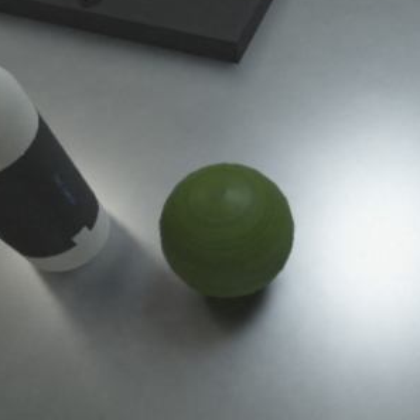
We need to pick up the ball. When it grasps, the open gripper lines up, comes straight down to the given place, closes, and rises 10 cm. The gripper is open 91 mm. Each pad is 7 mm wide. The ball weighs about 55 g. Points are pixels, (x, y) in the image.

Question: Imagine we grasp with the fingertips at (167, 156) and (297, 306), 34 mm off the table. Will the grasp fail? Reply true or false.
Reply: false
